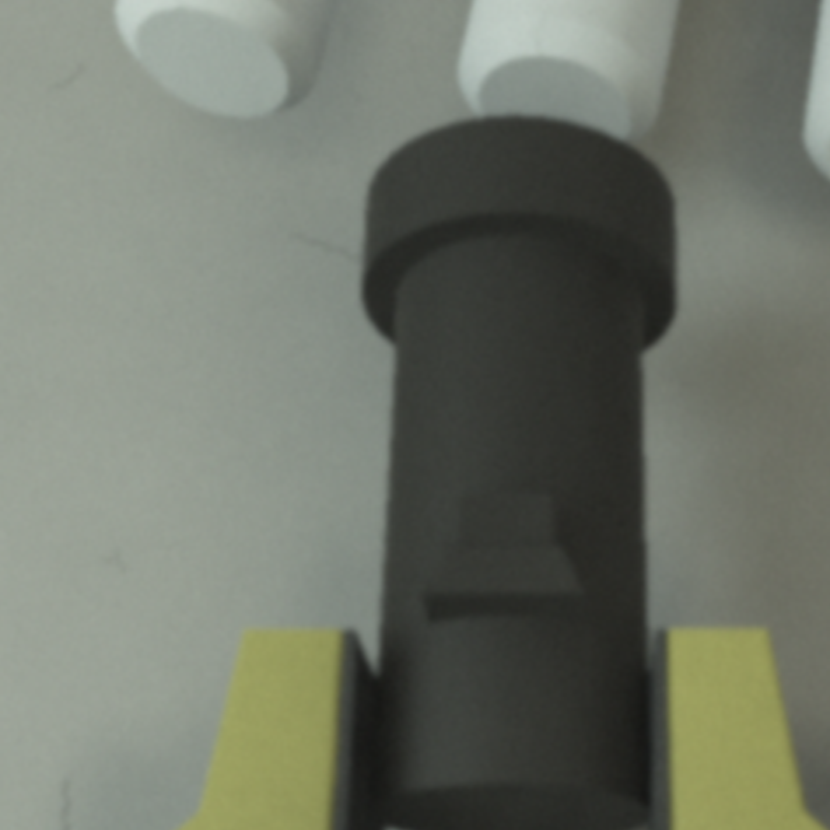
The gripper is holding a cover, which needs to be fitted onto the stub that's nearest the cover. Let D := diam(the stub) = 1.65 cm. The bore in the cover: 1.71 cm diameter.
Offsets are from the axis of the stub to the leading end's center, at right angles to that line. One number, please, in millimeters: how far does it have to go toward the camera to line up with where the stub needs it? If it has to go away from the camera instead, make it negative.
+5.6 mm
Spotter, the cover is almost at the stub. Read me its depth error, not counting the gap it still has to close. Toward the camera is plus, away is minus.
-5.6 mm
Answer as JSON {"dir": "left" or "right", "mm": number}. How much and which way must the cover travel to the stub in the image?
{"dir": "right", "mm": 0.9}
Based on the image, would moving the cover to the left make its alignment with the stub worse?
Yes
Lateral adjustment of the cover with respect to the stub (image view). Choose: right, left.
Right
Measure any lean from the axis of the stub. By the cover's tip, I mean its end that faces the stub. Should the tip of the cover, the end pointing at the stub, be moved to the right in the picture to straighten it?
Yes
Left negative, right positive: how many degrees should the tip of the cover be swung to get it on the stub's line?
9°
